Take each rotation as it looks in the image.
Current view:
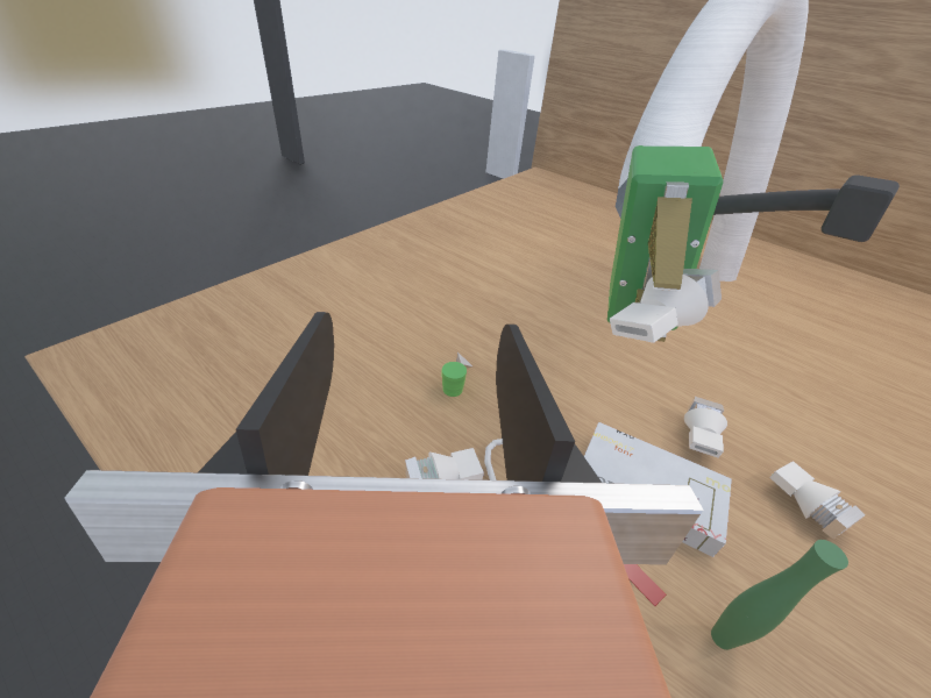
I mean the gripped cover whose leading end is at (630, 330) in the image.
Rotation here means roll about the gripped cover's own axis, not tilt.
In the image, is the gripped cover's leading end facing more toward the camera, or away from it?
Toward
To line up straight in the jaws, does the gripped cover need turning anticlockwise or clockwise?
Clockwise
